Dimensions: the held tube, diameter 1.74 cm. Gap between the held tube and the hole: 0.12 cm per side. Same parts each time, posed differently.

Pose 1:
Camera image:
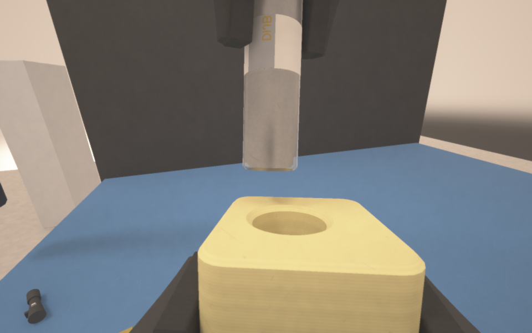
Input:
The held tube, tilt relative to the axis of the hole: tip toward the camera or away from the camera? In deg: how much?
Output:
Toward, 4°
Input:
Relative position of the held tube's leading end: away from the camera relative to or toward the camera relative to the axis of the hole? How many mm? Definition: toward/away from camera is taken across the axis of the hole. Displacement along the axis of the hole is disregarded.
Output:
Away, 13.4 mm
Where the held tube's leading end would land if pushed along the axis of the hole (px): (269, 202)

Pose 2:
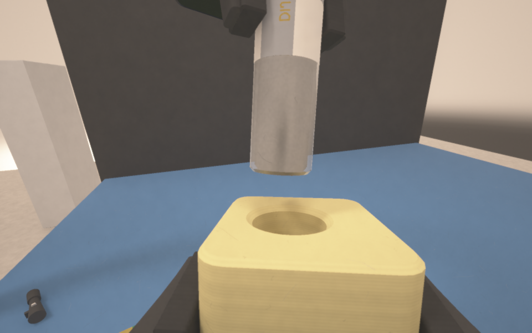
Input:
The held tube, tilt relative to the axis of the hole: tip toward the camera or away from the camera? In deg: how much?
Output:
Toward, 1°
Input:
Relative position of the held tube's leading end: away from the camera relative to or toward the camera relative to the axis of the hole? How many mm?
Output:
Away, 5.1 mm
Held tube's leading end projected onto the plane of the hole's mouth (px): (279, 210)

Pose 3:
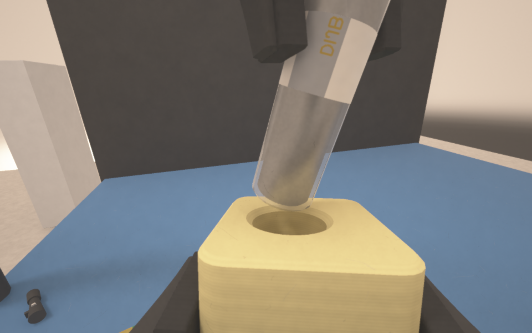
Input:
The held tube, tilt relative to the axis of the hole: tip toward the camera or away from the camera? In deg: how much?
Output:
Away, 14°
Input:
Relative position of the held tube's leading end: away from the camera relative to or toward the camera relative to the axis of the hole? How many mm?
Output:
Away, 4.1 mm
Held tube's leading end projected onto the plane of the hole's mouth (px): (280, 211)

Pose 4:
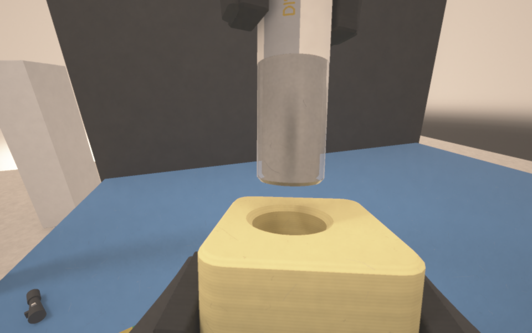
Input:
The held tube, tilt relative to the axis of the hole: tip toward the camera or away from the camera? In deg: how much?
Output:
0°
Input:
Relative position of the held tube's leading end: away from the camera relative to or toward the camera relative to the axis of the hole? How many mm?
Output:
0.0 mm
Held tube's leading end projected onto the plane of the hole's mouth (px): (289, 217)

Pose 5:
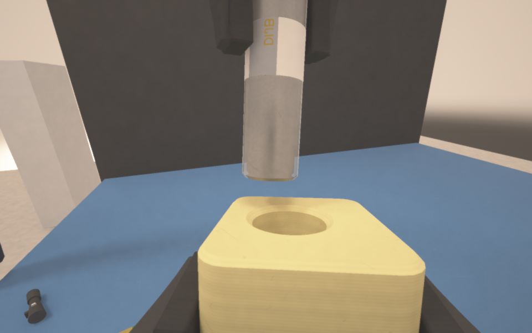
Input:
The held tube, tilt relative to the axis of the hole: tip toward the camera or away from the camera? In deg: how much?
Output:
Toward, 1°
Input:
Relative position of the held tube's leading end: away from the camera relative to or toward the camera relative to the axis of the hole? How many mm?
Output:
Away, 11.7 mm
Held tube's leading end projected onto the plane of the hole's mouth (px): (269, 203)

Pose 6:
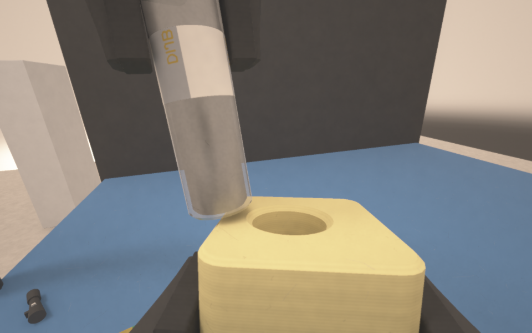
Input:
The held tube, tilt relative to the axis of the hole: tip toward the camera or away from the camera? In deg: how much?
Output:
Away, 3°
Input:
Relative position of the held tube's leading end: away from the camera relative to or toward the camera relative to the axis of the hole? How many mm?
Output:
Away, 2.9 mm
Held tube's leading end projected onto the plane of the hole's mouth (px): (221, 213)

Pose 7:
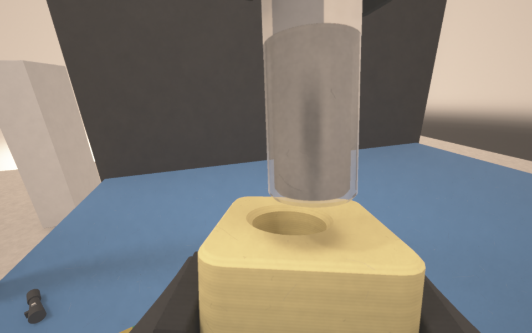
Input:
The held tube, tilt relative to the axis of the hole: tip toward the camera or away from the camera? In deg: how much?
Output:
Away, 1°
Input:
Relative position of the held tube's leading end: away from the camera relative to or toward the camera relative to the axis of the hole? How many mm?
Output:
Toward, 13.3 mm
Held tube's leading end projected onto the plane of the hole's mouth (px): (309, 240)
